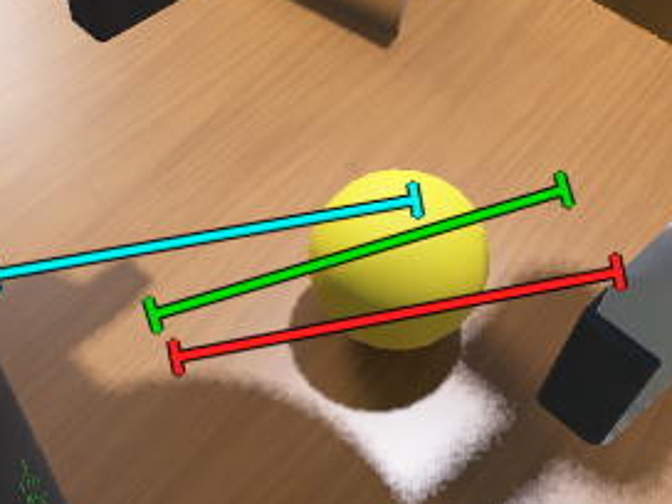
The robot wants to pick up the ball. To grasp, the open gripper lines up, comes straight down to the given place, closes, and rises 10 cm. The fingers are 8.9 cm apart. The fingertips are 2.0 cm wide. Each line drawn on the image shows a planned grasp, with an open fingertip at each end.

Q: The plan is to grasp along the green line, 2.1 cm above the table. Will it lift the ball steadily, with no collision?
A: Yes
